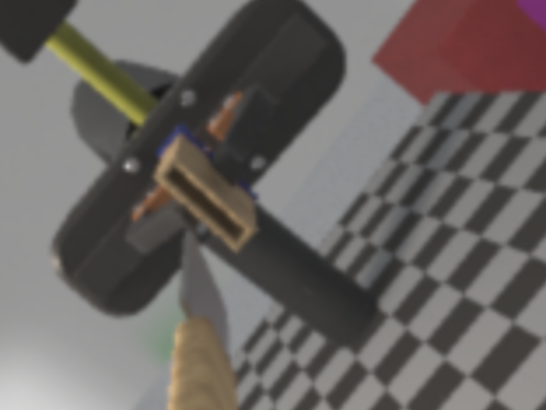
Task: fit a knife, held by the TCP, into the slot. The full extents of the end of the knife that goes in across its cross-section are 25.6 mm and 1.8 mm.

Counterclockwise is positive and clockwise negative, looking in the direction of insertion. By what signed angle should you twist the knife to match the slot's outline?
+25°
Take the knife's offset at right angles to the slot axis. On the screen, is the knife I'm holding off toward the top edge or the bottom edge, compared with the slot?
bottom
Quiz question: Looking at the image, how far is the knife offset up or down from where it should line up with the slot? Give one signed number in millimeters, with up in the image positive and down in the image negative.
-14 mm
